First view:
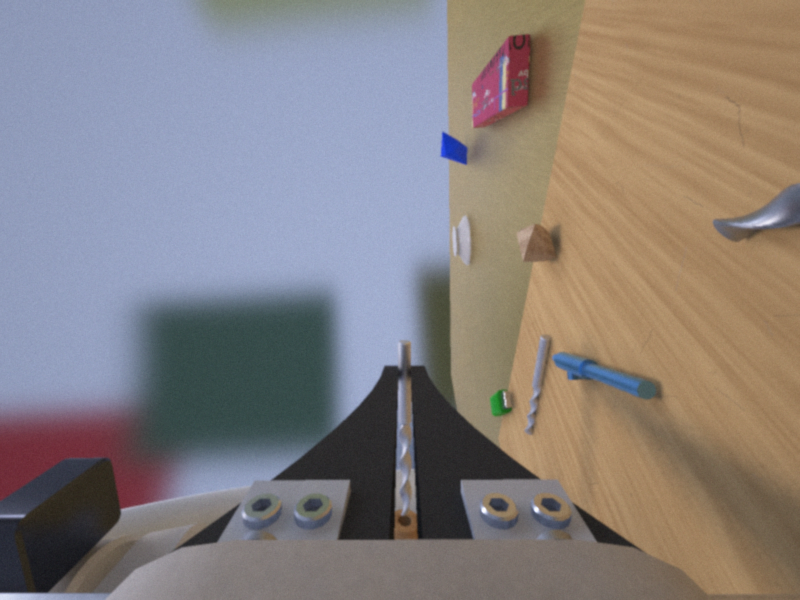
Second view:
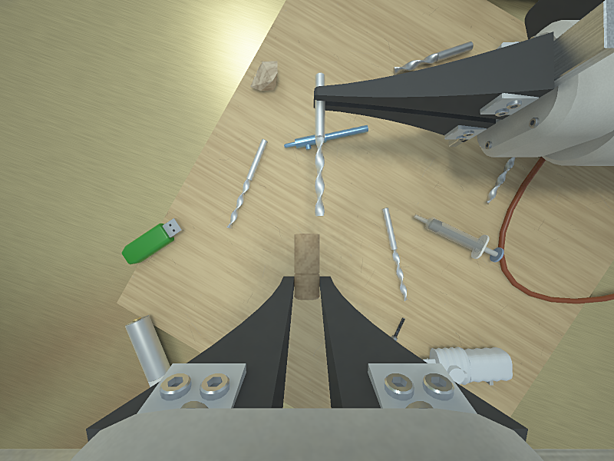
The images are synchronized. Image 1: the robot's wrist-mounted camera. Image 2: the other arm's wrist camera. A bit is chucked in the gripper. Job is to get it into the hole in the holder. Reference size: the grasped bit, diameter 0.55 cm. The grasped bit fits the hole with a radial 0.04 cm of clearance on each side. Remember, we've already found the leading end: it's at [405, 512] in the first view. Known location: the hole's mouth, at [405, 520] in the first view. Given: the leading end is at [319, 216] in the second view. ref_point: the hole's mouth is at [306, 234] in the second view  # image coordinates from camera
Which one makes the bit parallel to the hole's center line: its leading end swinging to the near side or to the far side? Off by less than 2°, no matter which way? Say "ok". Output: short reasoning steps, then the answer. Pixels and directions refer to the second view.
Leading end at [319, 216]
50 mm back along its center line: [319, 126]
If it were straight, that would be at [319, 129]
The difference has a component of 3.7 px to the near side
At about 0.84 px/mm, that's 3.7 / 0.84 = 4.4 mm
Its tail end leans asin(4.4 / 50) = 5° that way, so its leading end points to the far side
Final answer: Near side
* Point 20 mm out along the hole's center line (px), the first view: [408, 481]
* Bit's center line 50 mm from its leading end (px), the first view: [404, 407]
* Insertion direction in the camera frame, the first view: [-0.08, 0.98, 0.18]
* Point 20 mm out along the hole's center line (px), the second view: [306, 199]
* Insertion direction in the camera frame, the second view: [0.00, 0.99, -0.10]
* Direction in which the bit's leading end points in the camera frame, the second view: [0.00, 1.00, -0.02]
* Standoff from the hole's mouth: 10.2 mm
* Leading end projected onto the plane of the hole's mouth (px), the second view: [319, 234]
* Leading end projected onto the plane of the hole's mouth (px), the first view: [403, 532]

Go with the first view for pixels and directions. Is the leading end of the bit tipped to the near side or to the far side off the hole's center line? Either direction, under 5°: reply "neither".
neither
